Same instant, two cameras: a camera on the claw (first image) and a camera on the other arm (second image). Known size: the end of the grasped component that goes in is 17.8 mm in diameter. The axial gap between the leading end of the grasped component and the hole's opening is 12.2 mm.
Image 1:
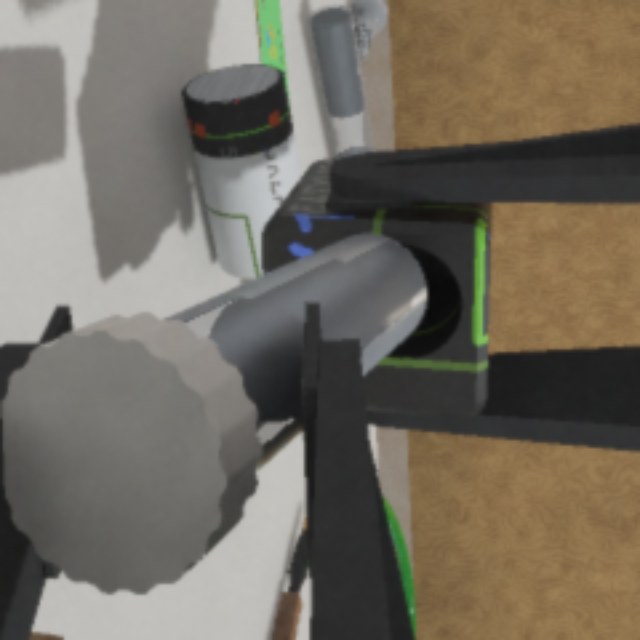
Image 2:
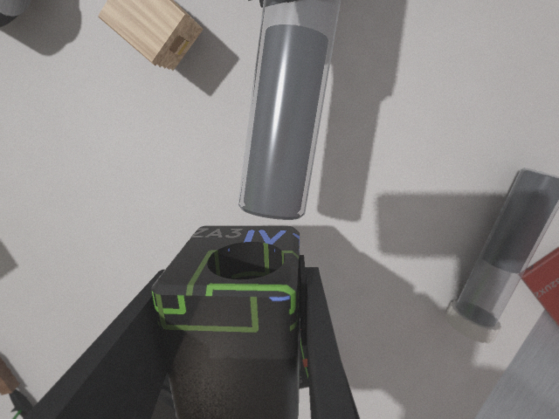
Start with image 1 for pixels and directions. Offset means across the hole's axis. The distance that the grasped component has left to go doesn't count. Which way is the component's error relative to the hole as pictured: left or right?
Left

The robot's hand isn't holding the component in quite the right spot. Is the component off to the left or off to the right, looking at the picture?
It's off to the left.

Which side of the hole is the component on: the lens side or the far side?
the lens side

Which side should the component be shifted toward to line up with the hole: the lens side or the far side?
the far side

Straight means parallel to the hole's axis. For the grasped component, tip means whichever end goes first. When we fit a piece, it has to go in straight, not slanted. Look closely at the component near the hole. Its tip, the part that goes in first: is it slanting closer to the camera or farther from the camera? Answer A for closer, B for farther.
B

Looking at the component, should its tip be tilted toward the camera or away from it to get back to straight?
toward

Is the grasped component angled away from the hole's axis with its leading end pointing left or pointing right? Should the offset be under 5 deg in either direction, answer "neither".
right

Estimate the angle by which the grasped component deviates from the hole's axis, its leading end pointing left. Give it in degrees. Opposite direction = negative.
-12
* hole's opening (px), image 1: [400, 302]
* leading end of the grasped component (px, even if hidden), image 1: [372, 289]
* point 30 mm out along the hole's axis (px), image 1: [380, 381]
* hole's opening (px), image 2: [246, 258]
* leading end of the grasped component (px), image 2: [271, 211]
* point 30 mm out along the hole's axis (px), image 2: [238, 146]
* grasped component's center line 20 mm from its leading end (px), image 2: [282, 135]
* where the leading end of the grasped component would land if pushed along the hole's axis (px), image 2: [272, 253]
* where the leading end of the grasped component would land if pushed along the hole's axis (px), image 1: [381, 263]
